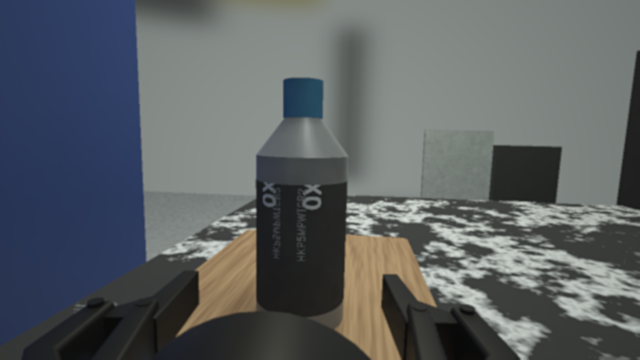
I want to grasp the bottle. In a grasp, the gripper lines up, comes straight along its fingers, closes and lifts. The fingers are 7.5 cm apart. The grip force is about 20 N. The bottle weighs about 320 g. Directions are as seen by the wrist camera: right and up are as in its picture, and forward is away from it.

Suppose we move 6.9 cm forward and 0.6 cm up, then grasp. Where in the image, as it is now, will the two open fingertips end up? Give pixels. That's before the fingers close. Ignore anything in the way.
[239, 242] and [361, 244]

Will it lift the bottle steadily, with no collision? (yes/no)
no

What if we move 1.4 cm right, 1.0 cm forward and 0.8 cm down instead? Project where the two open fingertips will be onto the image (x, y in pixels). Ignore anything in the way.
[239, 298] and [410, 301]

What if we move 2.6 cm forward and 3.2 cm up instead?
[218, 204] and [372, 207]

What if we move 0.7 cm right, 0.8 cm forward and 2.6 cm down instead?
[221, 340] and [394, 343]
